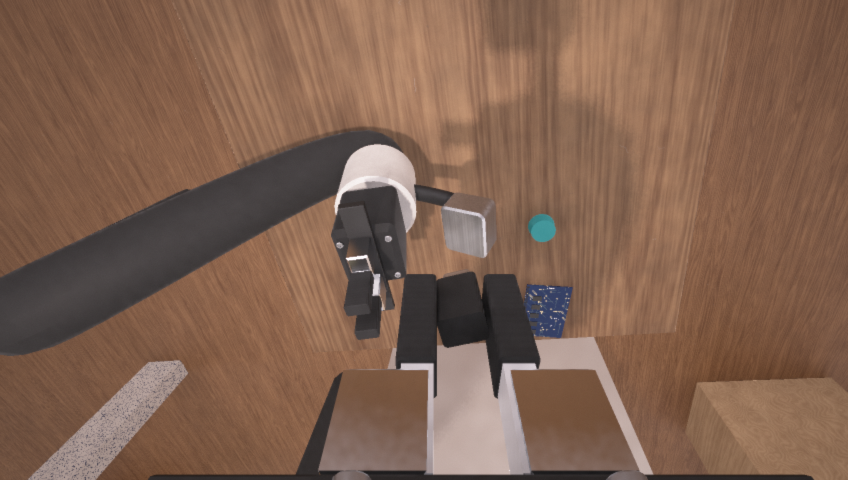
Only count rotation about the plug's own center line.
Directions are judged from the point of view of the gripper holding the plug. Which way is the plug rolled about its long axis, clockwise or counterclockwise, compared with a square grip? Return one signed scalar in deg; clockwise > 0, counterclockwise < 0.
-15
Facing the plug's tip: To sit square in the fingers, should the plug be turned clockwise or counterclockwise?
Counterclockwise
